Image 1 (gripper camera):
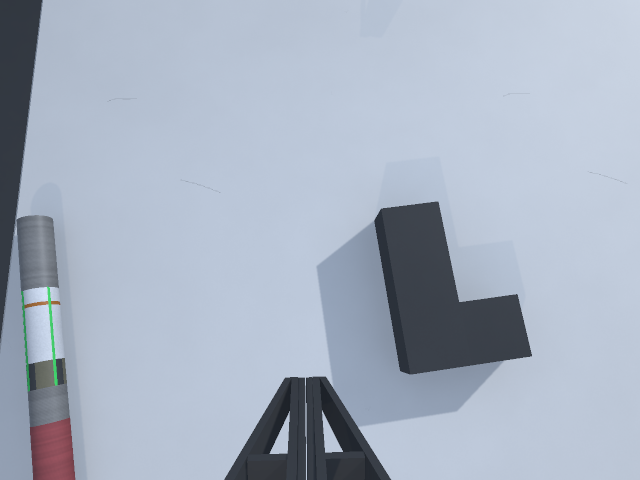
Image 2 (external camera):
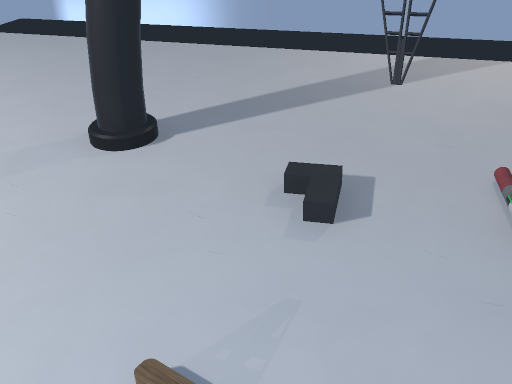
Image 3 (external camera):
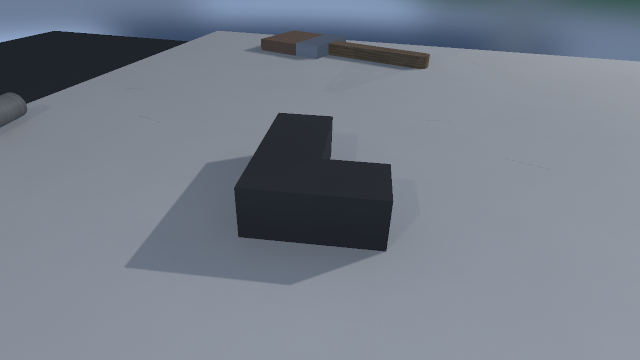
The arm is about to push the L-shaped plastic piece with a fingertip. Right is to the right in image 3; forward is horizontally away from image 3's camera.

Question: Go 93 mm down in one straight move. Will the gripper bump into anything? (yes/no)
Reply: no
